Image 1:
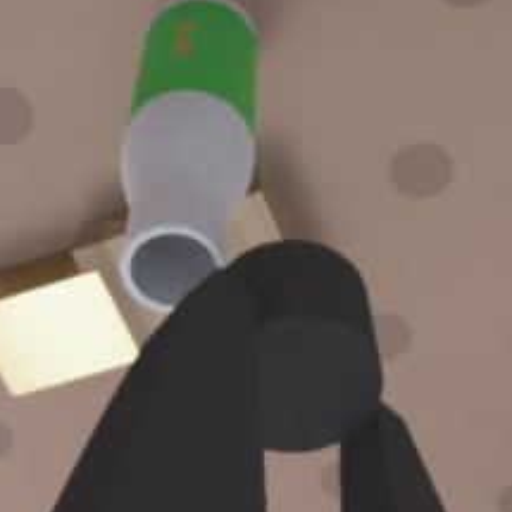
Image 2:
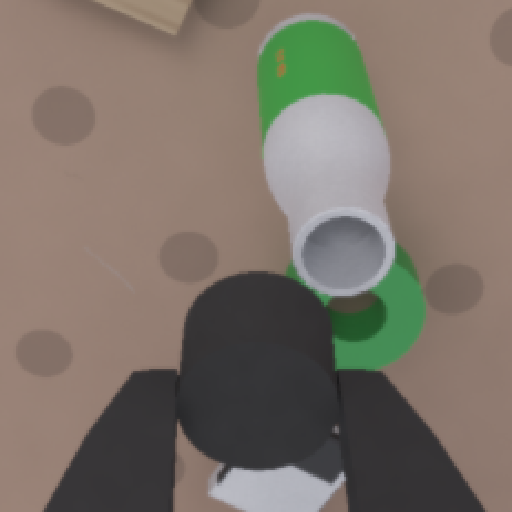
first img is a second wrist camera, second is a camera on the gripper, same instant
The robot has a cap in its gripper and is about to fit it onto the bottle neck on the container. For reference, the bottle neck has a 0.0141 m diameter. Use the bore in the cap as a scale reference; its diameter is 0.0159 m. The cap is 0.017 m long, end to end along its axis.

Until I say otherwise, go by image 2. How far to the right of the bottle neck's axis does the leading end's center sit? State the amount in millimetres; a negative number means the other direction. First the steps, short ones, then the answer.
Leading end at [258, 333], bottle neck at [343, 253]
Gap along the axis ≈ 5.5 mm
Pushed straight on, it lands at [256, 312]
Its miss has a component of 92.8 px left
Scale that way ≈ 7.19 px/mm
Offset = 92.8 / 7.19 = 12.9 mm
=> -12.9

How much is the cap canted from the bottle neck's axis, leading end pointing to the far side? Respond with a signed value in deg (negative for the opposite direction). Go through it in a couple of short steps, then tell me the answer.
If it were straight, the cap would be seen about 33° from end-on
It's seen about 35° from end-on
Its tail end leans 35 - 33 = 2° to the far side, so its leading end points to the near side
=> -2

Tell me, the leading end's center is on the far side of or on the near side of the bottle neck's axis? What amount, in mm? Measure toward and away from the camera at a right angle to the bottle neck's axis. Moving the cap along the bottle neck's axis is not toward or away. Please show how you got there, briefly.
Image 2: leading end at [258, 333], bottle neck at [343, 253]
Image 1: leading end at [288, 305], bottle neck at [173, 270]
Let g be the gap along the axis, d the offset away from image 2's camera, and s the offset to the right in image 2
s ≈ -12.9 mm
In image 2 it looks 8.7 mm out along the axis: 0.5 g + 0.87 d + 0.07 s = 8.7
In image 1 it looks 2.7 mm out along the axis: 0.56 g - 0.72 d - 0.42 s = 2.7
Solving: g = 5.4 mm, d = 8.0 mm
=> 8.0 mm to the far side
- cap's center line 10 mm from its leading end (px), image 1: [292, 352]
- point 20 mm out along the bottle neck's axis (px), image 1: [162, 363]
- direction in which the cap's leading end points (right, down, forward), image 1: [-0.03, -0.51, 0.86]
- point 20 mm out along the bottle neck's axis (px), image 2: [358, 332]
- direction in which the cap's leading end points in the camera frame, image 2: [0.03, -0.51, 0.86]
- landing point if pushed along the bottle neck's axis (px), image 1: [288, 281]
